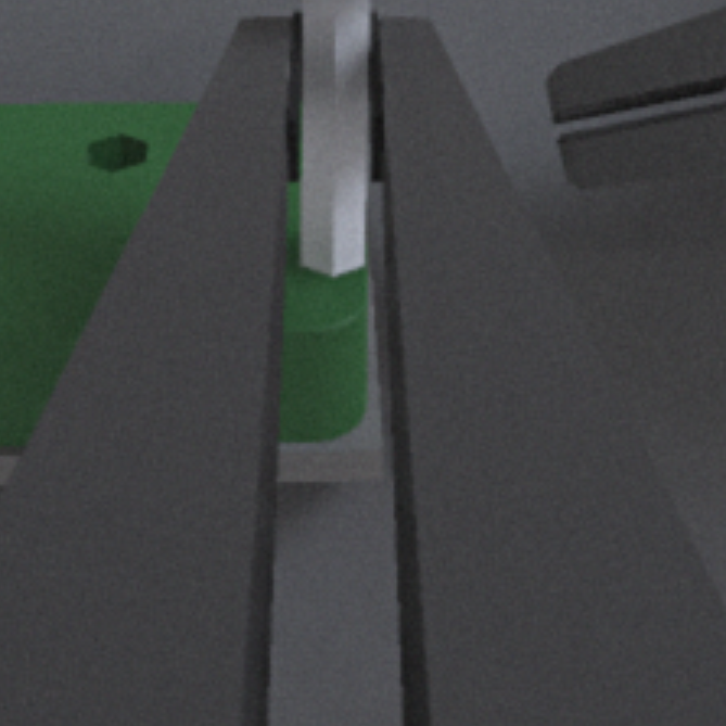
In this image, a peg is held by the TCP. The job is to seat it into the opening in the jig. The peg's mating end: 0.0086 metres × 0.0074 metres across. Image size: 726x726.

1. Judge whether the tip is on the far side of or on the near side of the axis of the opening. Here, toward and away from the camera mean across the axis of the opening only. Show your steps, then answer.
Tip at [332, 257], opening at [116, 152]
Gap along the axis ≈ 0.2 mm
Pushed straight in, it lands at [332, 258]
Its miss has a component of 117.1 px to the near side
Scale that way ≈ 4.56 px/mm
Offset = 117.1 / 4.56 = 25.7 mm
Final answer: Near side
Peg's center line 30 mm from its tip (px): [335, 39]
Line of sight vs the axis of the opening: 57°
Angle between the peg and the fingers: 90°
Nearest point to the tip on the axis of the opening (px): [116, 151]
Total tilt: 1°
